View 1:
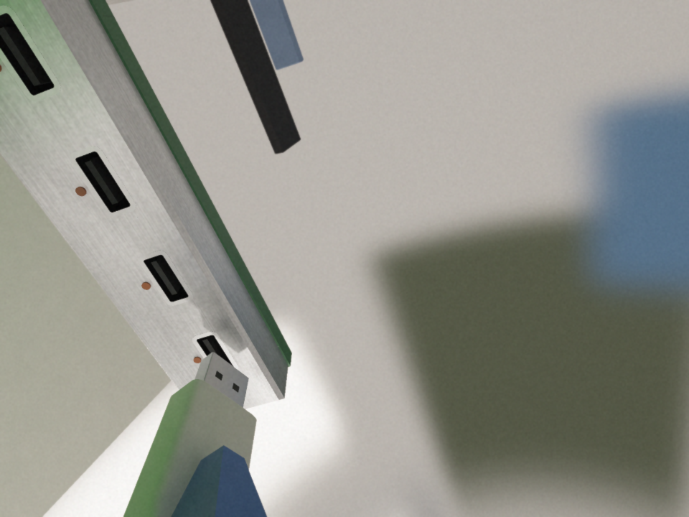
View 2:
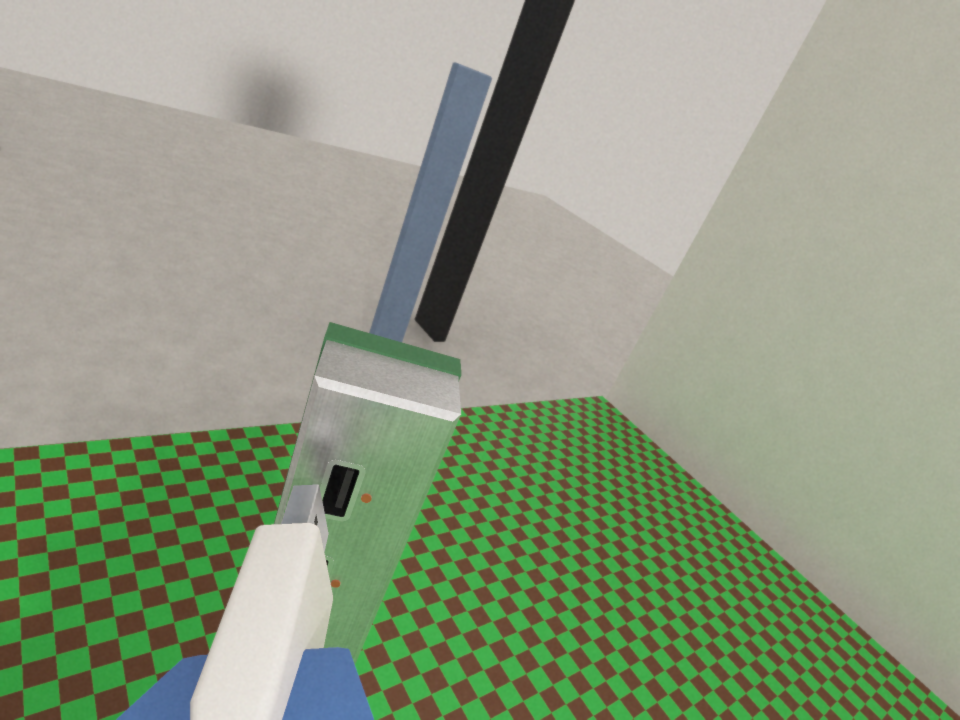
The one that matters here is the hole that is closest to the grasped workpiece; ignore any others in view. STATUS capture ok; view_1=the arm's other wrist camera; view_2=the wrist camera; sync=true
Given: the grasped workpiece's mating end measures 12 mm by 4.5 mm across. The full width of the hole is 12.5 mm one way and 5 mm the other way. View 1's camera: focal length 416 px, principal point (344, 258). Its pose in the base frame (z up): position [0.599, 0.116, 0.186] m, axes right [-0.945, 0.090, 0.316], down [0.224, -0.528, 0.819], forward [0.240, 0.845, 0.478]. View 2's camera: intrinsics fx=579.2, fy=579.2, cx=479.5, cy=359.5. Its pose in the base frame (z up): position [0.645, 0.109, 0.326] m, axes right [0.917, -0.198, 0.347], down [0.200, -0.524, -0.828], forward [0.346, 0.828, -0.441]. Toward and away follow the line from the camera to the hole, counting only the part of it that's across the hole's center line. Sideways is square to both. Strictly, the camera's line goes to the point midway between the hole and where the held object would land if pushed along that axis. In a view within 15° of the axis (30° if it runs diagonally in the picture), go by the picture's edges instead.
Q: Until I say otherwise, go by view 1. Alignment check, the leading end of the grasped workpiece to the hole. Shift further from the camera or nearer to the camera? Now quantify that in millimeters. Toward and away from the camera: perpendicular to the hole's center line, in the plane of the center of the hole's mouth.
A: Further, 2.3 mm
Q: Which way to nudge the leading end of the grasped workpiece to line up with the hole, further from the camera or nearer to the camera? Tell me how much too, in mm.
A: Further, 2.3 mm
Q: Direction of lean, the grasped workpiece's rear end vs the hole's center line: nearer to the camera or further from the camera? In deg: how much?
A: Nearer, 0.7°
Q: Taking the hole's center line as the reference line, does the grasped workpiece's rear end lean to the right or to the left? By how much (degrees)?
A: Right, 0.8°
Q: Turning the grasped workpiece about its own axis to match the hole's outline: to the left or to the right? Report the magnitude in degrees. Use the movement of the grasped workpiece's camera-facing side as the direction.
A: Right, 21.0°
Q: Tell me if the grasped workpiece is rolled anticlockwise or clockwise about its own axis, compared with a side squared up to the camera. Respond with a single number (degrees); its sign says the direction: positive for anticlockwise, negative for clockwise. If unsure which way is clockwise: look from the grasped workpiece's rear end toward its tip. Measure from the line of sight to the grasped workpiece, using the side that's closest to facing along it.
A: -31.8
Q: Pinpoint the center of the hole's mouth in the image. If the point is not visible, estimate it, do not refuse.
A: (215, 354)
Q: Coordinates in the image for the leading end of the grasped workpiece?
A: (225, 369)
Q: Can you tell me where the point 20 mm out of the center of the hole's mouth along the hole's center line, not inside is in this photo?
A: (194, 416)
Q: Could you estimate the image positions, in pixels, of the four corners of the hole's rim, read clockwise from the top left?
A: (195, 339), (213, 334), (234, 368), (218, 373)
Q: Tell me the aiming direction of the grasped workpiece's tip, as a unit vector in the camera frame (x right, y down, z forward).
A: [-0.06, -0.49, 0.87]
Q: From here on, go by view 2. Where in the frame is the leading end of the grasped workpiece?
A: (311, 510)
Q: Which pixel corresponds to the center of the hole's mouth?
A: (339, 491)
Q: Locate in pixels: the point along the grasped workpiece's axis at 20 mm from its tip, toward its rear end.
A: (284, 606)
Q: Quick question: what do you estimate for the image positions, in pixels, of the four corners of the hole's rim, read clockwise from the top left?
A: (333, 463), (360, 469), (343, 517), (318, 512)
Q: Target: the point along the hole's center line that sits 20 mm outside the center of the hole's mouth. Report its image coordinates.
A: (321, 578)
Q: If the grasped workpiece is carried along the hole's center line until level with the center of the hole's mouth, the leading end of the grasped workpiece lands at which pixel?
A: (317, 485)
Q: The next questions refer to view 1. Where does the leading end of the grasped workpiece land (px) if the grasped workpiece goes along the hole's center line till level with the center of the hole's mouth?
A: (230, 351)
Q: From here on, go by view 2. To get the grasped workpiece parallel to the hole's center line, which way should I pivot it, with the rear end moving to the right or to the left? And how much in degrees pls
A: Right, 1.1°
